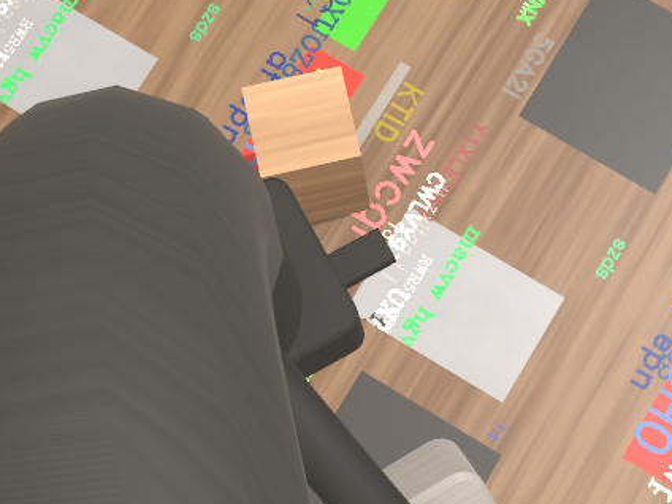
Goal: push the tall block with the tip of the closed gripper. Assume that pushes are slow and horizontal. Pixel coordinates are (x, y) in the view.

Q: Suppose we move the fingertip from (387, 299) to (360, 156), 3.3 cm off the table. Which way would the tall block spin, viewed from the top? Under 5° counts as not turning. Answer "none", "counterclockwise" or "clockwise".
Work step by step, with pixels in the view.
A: In the view, it goes mostly up.
The center of mass is at (310, 152). Projected to the push's height, it's at (311, 156).
The push's line passes right of the center of mass.
Pushing up, right of the center of mass, turns it counterclockwise.
Answer: counterclockwise
